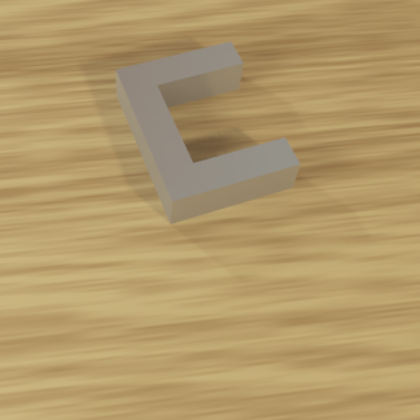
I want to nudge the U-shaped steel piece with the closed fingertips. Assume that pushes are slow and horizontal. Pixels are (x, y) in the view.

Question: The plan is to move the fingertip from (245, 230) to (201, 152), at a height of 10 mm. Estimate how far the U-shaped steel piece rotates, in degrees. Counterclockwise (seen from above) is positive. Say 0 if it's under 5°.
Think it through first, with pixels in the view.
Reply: In the view, it goes mostly up.
The center of mass is at (190, 130). Projected to the push's height, it's at (189, 134).
The push's line passes through the center of mass.
Pushing up, through the center of mass, slides it with almost no turn.
Answer: 0
